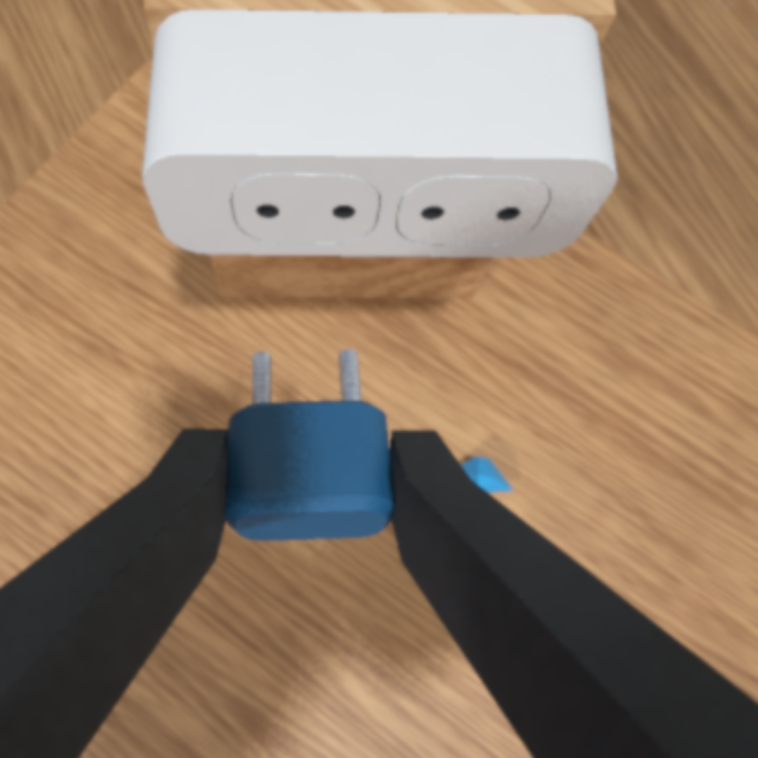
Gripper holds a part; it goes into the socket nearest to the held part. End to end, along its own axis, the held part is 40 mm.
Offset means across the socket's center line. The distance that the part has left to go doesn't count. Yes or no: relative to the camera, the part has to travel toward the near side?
No
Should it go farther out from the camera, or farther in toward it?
Farther out from the camera, 8.1 mm.
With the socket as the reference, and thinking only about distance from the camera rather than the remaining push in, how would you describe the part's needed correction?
Further from the camera
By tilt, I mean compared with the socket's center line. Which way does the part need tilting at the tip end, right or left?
Right
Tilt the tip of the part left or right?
Right
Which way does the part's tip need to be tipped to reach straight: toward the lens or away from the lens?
Toward the lens, by 14°.
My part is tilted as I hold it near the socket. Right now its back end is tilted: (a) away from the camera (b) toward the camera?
b
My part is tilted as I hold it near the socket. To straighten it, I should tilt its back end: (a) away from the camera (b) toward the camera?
a
